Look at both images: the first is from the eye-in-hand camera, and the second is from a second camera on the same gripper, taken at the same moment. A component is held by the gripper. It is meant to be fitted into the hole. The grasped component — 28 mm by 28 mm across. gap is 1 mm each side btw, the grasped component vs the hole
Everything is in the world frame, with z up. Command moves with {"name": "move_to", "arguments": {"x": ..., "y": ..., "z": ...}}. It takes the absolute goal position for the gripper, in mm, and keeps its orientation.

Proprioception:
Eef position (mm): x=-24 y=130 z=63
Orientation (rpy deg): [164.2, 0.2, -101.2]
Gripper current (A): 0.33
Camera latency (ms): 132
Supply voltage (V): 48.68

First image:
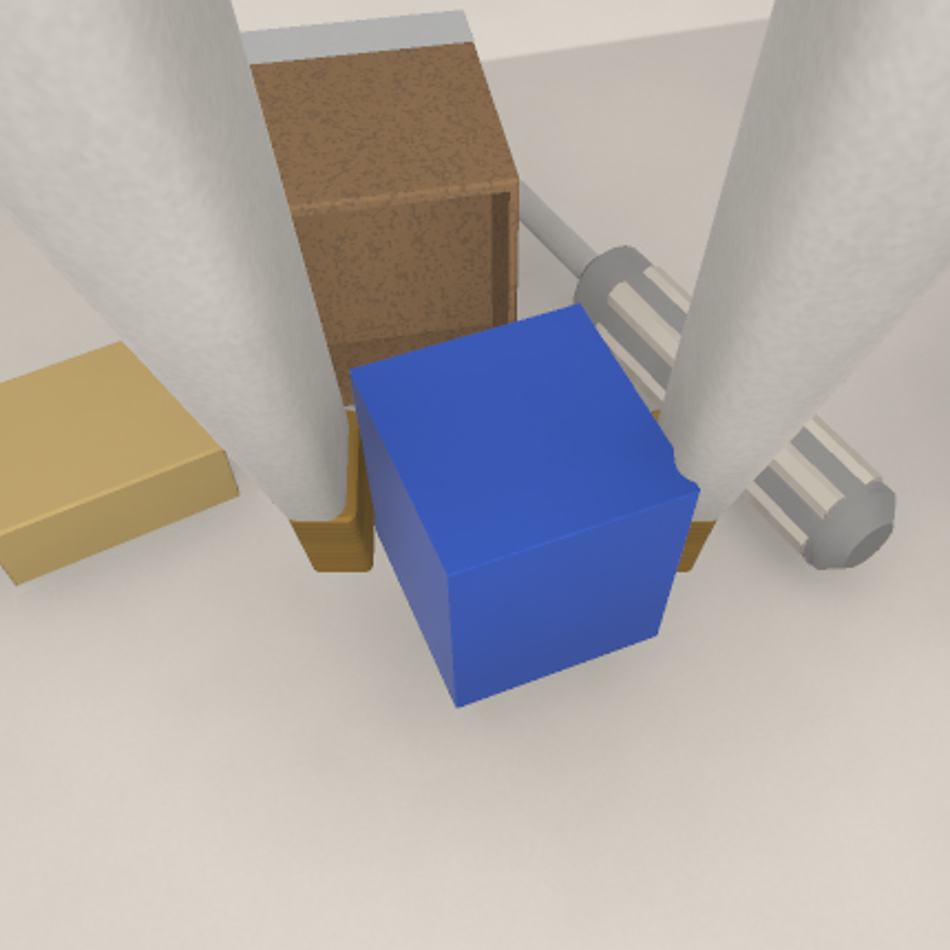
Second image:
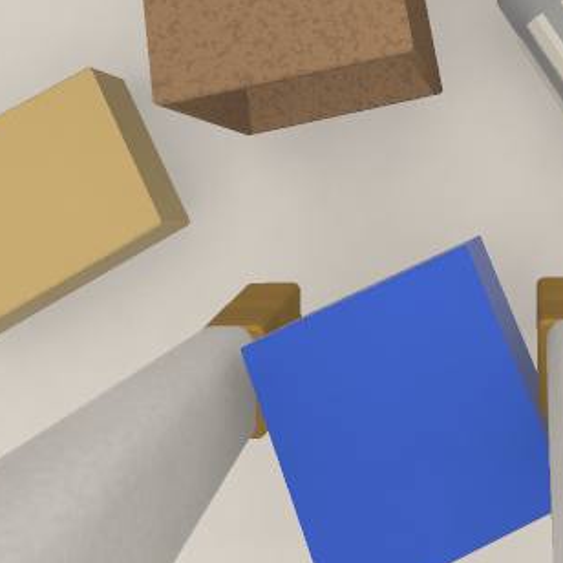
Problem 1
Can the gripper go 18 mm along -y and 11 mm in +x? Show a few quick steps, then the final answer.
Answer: Now at x=-24 y=130 z=63
Move by x=11 y=-18 z=0
x: -24 + 11 = -13
y: 130 - 18 = 112
z: 63 + 0 = 63
Answer: {"name": "move_to", "arguments": {"x": -13, "y": 112, "z": 63}}
